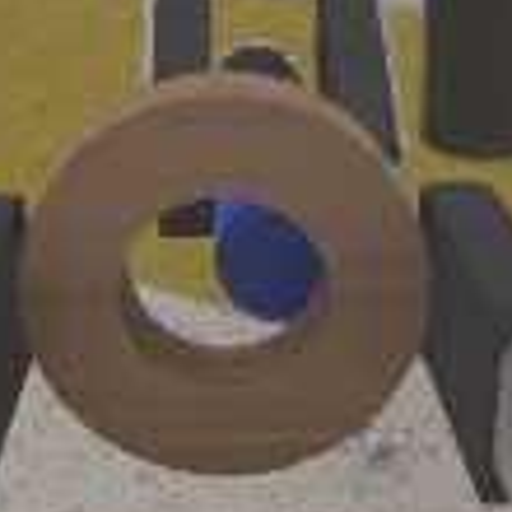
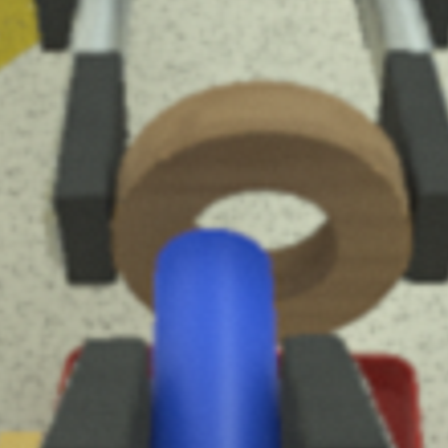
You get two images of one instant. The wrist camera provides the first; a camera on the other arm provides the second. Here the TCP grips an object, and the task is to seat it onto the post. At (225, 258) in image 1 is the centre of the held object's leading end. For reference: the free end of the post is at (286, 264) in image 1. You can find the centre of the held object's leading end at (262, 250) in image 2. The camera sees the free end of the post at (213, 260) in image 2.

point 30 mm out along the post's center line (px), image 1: (302, 355)
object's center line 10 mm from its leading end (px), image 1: (224, 286)
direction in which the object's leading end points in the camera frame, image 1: [0.01, -0.38, 0.93]
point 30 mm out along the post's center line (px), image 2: (212, 148)
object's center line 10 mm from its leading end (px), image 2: (260, 211)
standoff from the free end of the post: 0.0010 m
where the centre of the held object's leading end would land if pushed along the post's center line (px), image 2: (262, 254)
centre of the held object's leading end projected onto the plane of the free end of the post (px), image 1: (225, 255)
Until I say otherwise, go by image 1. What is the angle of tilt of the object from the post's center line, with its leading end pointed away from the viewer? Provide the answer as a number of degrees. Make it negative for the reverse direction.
-1
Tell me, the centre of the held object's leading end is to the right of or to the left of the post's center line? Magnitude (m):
left, 0.0082 m
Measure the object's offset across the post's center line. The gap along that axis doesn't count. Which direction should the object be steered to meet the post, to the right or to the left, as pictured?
It should be steered to the right.
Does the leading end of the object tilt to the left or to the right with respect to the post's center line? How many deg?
right, 1°
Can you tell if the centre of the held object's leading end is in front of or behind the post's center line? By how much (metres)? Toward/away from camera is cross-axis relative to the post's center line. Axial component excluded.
in front, 0.0021 m
